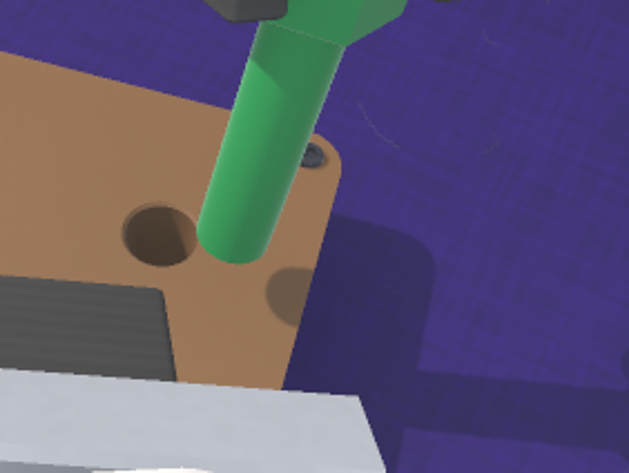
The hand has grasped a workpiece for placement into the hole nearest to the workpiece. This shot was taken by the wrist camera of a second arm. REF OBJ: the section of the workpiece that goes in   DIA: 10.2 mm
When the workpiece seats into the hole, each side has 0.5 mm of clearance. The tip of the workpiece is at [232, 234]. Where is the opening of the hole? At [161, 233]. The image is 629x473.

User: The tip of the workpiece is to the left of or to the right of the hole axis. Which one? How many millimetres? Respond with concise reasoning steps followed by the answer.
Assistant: Leading end at [232, 234], hole at [161, 233]
Gap along the axis ≈ 12.5 mm
Pushed straight in, it lands at [224, 283]
Its miss has a component of 68.3 px to the right
Scale that way ≈ 6.77 px/mm
Offset = 68.3 / 6.77 = 10.1 mm
Answer: Right, 10.1 mm

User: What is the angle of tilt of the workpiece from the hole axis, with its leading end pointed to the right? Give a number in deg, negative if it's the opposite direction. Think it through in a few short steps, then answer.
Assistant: Leading end at [232, 234]
30 mm back along its center line: [287, 77]
If it were straight, that would be at [257, 88]
The difference has a component of 29.1 px to the right
At about 8.53 px/mm, that's 29.1 / 8.53 = 3.4 mm
Its top leans asin(3.4 / 30) = 7° that way, so its leading end points to the left
Answer: -7

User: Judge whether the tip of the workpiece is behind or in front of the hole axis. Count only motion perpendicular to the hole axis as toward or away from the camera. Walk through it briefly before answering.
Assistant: Leading end at [232, 234], hole at [161, 233]
Gap along the axis ≈ 12.5 mm
Pushed straight in, it lands at [224, 283]
Its miss has a component of 41.4 px toward the viewer
Scale that way ≈ 5.58 px/mm
Offset = 41.4 / 5.58 = 7.4 mm
Answer: In front

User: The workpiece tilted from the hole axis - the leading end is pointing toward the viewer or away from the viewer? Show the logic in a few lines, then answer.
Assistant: Leading end at [232, 234]
30 mm back along its center line: [287, 77]
If it were straight, that would be at [257, 88]
The difference has a component of 15.9 px away from the viewer
At about 6.21 px/mm, that's 15.9 / 6.21 = 2.6 mm
Its top leans asin(2.6 / 30) = 5° that way, so its leading end points toward the viewer
Answer: Toward
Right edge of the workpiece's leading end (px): [268, 242]
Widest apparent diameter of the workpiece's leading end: 74 px
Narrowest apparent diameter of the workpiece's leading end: 55 px
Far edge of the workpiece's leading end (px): [234, 207]
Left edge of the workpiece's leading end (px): [196, 227]
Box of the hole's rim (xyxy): [125, 204, 198, 264]
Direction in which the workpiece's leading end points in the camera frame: [-0.12, 0.66, 0.74]
